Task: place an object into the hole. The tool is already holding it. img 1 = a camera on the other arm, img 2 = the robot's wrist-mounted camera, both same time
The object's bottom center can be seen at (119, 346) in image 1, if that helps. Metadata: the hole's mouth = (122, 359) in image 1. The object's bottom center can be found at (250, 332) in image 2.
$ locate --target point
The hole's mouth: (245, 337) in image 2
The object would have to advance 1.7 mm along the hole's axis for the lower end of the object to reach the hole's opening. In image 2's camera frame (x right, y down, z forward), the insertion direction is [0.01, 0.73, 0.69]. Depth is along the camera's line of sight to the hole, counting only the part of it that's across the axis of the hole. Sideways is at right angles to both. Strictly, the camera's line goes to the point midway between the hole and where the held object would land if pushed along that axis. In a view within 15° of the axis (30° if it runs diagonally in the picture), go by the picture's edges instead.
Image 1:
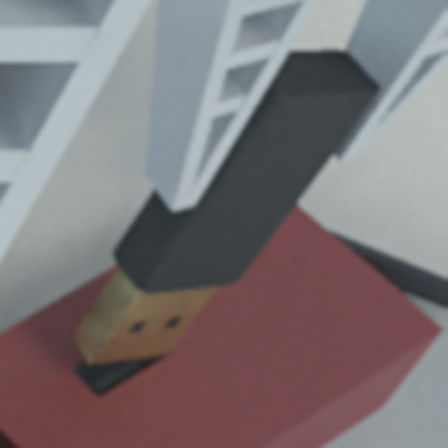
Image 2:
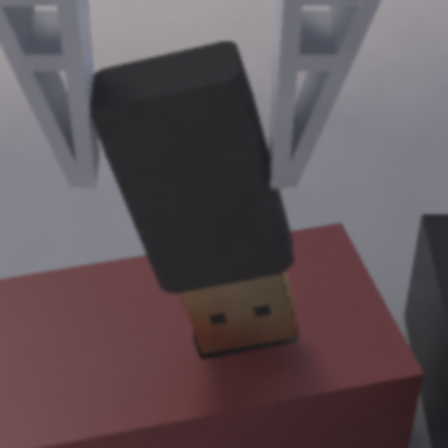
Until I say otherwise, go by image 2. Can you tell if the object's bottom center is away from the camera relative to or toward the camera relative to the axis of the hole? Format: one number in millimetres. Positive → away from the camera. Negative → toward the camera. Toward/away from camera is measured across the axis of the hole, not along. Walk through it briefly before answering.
Image 2: bottom at (250, 332), hole at (245, 337)
Image 1: bottom at (119, 346), hole at (122, 359)
Let g be the gap along the axis, d the offset away from image 2's camera, and s the offset to the right in image 2
s ≈ 0.6 mm
In image 2 it looks 0.6 mm out along the axis: 0.71 g + 0.71 d = 0.6
In image 1 it looks 1.2 mm out along the axis: 0.68 g - 0.49 d - 0.55 s = 1.2
Solving: g = 1.7 mm, d = -0.8 mm
Answer: -0.8
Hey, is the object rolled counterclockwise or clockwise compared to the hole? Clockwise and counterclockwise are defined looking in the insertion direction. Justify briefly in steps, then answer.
Across its bottom, its midline runs from (202, 340) to (299, 323)
Matched to the hole, that would run from (203, 349) to (296, 315)
So it's rolled about 14° clockwise
Answer: clockwise
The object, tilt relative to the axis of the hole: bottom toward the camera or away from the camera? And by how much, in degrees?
away, 4 deg
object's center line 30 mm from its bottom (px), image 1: (266, 138)
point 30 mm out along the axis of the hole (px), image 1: (220, 176)
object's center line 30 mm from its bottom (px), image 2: (184, 140)
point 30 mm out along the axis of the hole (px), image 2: (251, 131)
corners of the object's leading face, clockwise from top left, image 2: (202, 327), (297, 310), (300, 337), (202, 354)
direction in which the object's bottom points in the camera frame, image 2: [0.25, 0.67, 0.70]
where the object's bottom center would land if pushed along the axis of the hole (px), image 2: (249, 342)
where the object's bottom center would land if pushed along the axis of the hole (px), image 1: (114, 355)
